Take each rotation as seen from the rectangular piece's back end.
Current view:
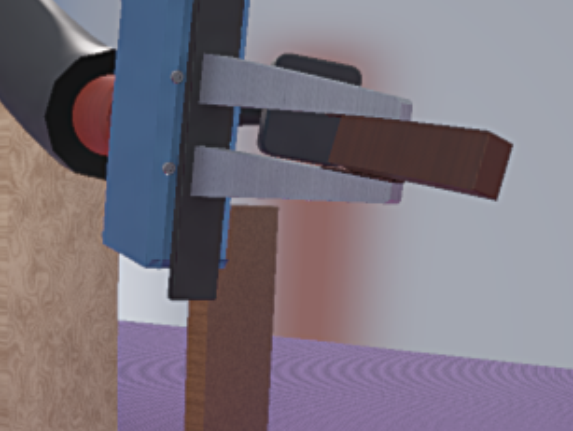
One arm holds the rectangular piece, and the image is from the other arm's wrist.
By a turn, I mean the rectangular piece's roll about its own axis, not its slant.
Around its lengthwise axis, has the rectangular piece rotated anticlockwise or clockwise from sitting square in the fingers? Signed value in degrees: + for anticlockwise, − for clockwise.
12.8
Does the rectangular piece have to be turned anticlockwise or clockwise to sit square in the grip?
Clockwise
